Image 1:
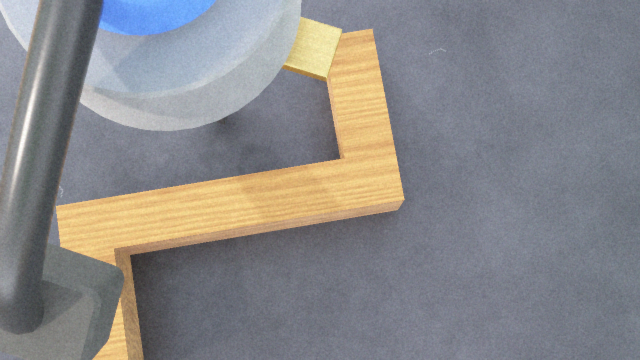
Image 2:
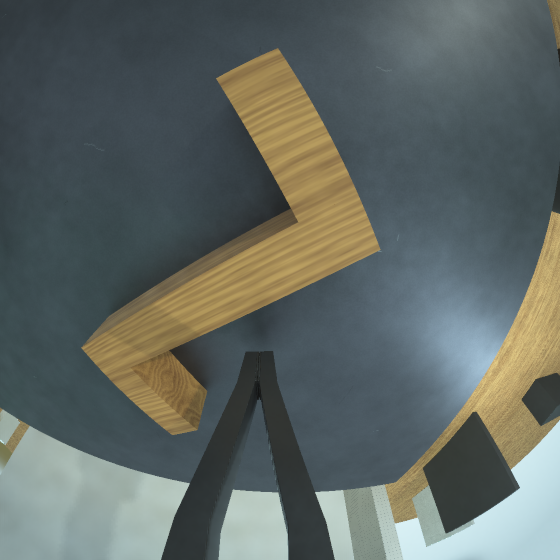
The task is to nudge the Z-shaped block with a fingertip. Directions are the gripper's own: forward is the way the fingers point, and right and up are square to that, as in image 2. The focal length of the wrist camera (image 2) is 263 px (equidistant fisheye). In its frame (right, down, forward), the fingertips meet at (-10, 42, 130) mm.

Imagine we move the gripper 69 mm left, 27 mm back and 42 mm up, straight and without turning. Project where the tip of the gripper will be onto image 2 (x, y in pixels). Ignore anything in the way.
(87, 320)

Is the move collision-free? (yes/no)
no

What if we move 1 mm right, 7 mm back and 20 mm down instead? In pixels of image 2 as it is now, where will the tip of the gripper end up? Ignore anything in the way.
(263, 396)
